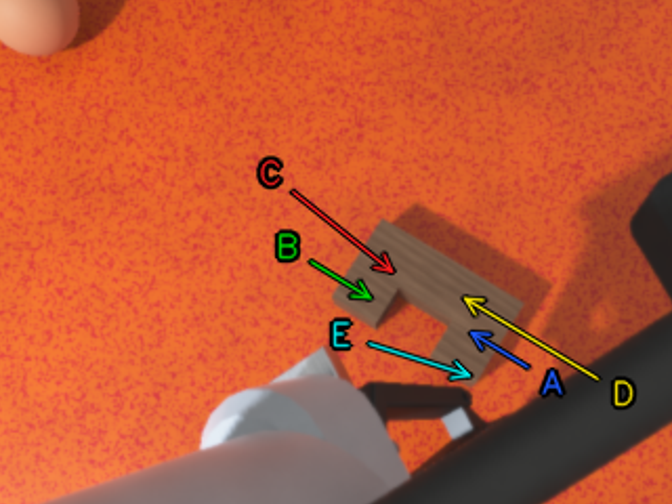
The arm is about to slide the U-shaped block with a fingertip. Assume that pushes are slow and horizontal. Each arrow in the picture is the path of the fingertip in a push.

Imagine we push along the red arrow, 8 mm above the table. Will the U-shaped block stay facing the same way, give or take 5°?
Yes
